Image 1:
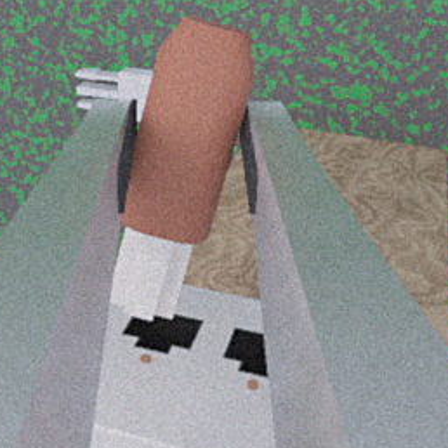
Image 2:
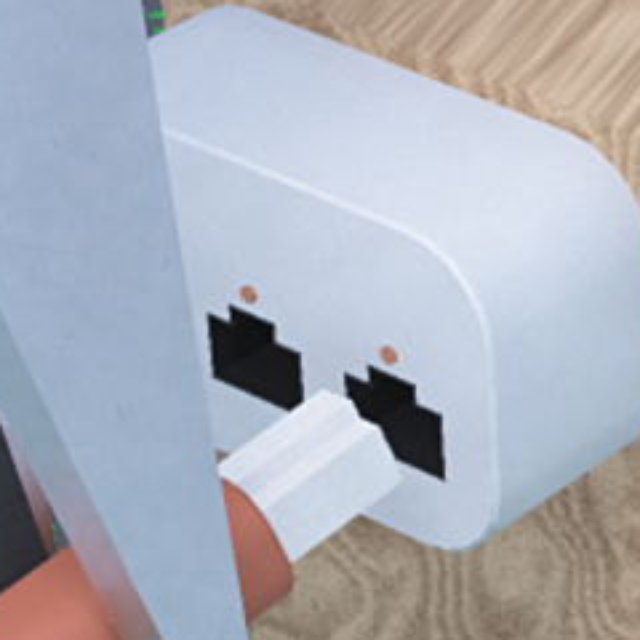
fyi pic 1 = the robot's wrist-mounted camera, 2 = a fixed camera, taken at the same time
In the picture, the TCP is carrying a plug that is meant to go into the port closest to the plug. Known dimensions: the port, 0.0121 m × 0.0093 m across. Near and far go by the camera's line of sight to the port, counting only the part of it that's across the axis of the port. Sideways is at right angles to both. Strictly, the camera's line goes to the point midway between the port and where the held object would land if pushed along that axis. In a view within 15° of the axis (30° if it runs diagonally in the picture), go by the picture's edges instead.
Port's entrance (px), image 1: (163,327)
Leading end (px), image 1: (141,302)
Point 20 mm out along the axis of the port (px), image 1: (163,233)
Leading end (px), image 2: (360,438)
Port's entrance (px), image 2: (394,426)
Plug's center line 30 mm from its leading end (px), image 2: (117,615)
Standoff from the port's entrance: 7.7 mm
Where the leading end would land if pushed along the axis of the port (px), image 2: (413,404)
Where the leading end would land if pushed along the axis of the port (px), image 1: (141,337)

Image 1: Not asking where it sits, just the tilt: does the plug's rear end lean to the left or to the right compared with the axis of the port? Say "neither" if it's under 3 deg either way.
Right

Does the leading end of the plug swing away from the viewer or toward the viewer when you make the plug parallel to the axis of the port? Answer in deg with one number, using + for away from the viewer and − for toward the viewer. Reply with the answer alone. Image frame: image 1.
10

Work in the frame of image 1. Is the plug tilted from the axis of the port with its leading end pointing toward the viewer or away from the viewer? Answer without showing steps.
Toward

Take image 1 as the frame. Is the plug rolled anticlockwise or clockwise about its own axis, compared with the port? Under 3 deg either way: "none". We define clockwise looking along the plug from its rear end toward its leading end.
Anticlockwise

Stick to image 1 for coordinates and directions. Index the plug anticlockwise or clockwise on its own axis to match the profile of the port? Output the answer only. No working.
Clockwise
